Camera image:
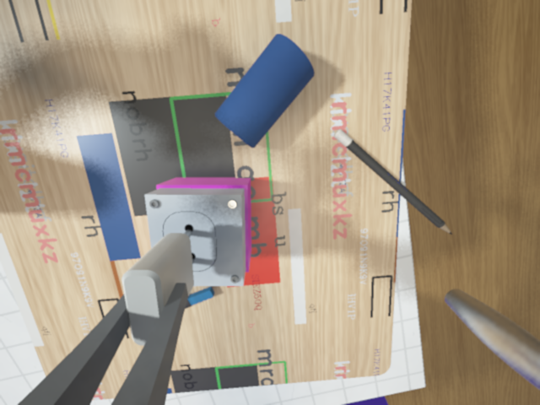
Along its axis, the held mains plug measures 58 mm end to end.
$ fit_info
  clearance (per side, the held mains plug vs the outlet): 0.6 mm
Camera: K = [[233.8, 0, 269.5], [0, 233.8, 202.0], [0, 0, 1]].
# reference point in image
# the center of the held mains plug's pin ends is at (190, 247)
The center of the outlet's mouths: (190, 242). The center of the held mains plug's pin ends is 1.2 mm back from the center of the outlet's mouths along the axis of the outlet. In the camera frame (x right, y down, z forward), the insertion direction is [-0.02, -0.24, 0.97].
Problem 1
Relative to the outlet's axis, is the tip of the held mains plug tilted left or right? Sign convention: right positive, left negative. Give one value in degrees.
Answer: 0
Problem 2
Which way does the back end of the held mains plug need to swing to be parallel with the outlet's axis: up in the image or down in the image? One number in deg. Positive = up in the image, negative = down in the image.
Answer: 1
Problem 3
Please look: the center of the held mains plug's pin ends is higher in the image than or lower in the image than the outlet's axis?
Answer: Lower
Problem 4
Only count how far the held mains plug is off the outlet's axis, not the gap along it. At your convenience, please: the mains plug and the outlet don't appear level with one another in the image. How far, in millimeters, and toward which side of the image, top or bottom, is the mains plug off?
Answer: Toward the bottom, 2.6 mm
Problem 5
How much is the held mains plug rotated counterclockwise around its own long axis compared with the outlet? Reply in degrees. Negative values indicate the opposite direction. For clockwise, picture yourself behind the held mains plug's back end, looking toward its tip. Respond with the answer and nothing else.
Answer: 0
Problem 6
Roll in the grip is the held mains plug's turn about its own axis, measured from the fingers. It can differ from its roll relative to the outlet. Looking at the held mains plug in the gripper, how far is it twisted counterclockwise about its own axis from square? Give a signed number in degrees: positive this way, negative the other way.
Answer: 0
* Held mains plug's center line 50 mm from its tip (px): (153, 298)
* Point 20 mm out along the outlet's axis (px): (178, 257)
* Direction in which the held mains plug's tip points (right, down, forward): [-0.02, -0.25, 0.97]
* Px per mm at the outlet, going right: 1.6
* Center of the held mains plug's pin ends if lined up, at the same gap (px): (189, 243)
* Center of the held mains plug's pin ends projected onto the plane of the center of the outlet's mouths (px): (190, 246)
